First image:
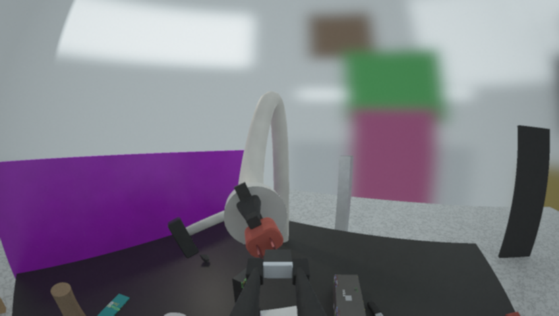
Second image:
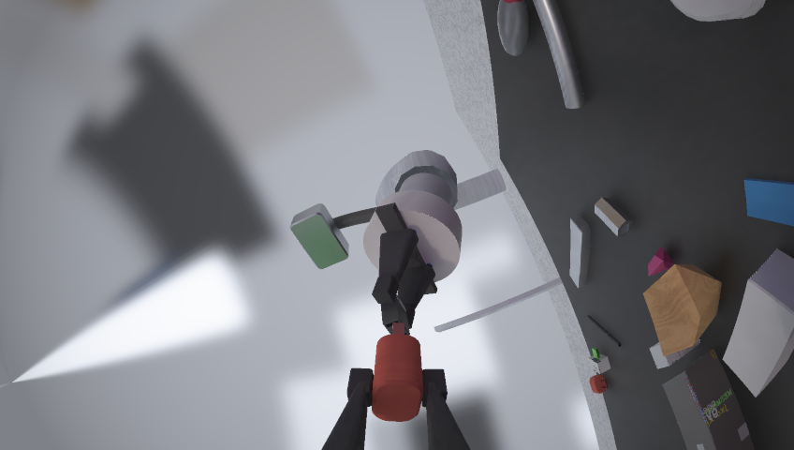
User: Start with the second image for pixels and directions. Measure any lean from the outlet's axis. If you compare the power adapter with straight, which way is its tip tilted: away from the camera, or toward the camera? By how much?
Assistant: Away from the camera, 10 degrees
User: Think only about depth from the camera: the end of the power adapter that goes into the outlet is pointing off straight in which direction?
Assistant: Away from the camera
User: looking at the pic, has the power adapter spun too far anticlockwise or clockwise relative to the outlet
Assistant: clockwise
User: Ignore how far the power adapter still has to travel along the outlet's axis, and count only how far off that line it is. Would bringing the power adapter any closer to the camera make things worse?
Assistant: Yes
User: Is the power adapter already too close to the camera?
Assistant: Yes
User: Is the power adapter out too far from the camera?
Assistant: No
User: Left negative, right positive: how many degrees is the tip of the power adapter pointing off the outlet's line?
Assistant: 6°
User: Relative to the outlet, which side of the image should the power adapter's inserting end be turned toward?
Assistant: Left
